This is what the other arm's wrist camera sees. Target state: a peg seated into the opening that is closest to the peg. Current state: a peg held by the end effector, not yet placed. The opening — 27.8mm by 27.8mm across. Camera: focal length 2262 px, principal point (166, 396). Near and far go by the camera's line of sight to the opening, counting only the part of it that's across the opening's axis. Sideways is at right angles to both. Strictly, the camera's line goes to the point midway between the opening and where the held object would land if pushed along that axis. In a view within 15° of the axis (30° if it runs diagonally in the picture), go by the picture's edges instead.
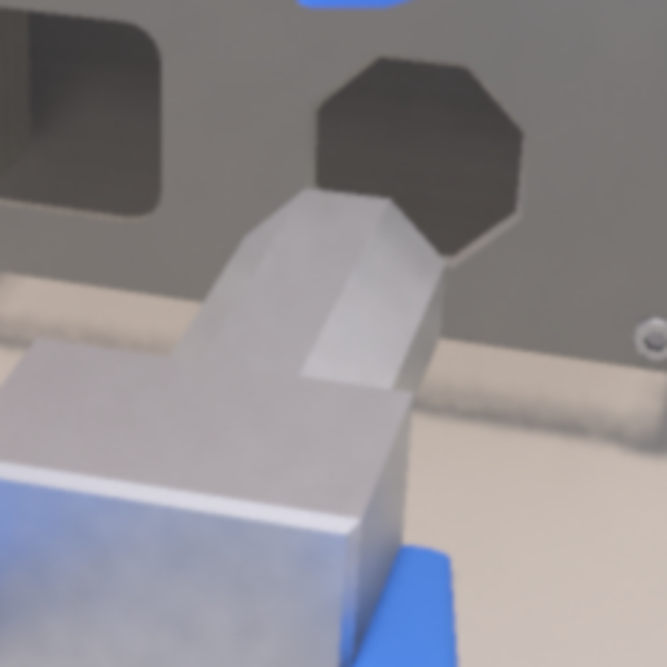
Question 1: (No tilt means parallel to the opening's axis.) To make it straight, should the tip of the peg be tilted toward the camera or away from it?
The tip should be tilted 2° toward the camera.
